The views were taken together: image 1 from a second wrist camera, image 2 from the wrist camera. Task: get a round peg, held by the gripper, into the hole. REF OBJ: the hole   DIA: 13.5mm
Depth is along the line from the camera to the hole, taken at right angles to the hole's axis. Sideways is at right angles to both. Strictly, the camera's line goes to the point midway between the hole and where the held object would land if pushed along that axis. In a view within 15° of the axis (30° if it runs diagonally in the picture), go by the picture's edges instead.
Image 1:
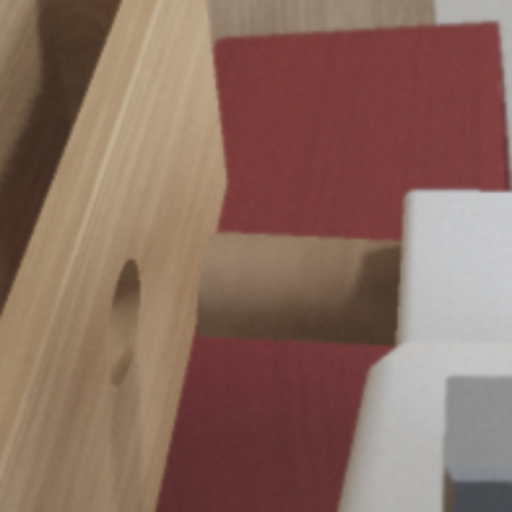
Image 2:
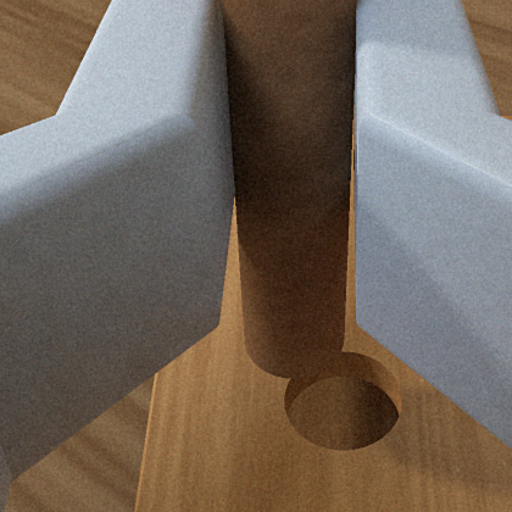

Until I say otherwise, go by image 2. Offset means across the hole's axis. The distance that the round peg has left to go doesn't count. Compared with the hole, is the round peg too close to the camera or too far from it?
Too far

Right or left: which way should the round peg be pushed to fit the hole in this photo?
It should be pushed to the right.

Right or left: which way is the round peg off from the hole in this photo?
It's off to the left.
